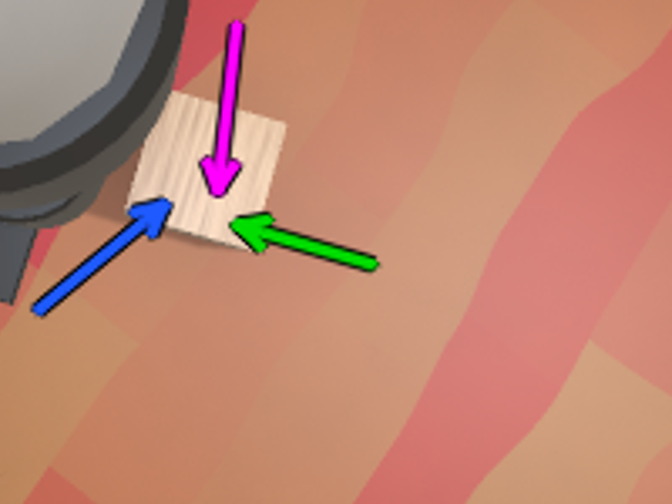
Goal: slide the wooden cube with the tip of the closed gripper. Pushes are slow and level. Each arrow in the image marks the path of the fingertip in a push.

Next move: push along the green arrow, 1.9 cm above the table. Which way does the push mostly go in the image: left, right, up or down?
left

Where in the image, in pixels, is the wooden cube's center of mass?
[202, 172]

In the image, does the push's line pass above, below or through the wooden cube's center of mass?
Below it

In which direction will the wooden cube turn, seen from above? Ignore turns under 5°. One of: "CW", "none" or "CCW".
CW
